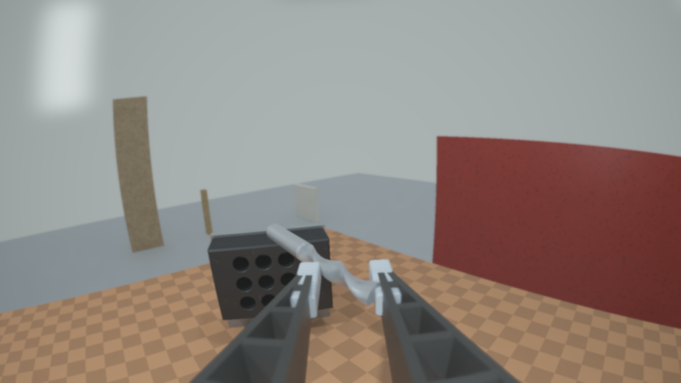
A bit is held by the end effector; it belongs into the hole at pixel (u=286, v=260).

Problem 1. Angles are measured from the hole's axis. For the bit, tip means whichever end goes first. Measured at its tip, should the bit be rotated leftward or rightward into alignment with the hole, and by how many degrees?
Rightward, 20°
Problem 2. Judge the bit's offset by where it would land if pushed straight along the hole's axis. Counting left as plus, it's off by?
5.0 mm
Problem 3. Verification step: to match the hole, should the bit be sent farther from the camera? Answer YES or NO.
YES
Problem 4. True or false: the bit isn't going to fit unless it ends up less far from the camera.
False
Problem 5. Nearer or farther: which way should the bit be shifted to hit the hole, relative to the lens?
Farther
